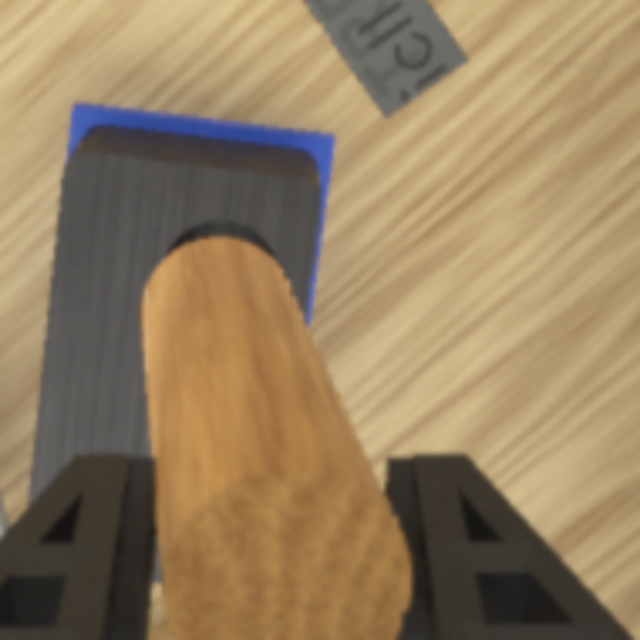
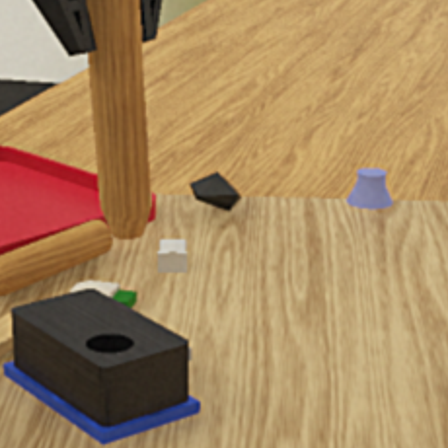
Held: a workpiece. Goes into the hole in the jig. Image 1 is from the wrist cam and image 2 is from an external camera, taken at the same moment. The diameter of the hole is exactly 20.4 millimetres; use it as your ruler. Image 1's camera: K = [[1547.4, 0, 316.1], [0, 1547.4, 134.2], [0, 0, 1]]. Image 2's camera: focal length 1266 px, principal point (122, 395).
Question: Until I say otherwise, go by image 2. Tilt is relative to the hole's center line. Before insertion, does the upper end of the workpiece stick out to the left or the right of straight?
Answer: left

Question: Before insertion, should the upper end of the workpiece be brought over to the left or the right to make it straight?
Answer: right

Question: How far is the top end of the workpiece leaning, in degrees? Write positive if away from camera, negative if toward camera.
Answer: -5°

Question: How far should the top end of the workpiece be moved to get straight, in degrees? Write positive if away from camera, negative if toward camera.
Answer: +5°

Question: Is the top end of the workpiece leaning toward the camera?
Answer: Yes

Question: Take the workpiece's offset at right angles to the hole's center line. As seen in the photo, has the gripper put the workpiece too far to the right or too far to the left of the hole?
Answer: It has put it too far to the right.

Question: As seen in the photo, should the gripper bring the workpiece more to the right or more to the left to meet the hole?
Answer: It should bring it more to the left.

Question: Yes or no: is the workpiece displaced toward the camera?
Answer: Yes

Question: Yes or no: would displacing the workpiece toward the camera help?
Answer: No

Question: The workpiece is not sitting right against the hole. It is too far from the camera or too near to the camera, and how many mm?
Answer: Too near to the camera, by 10.2 mm.
